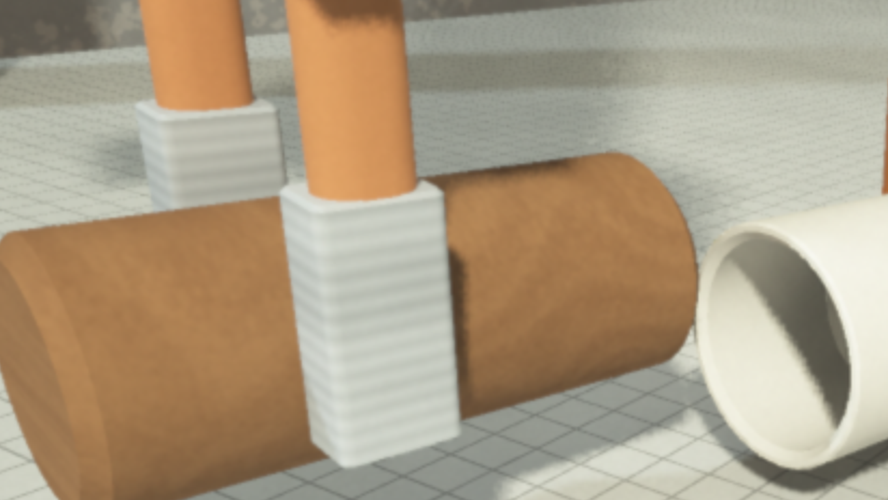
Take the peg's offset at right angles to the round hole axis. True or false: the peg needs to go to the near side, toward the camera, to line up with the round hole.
True
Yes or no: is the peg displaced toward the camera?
No
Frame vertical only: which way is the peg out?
Toward the top
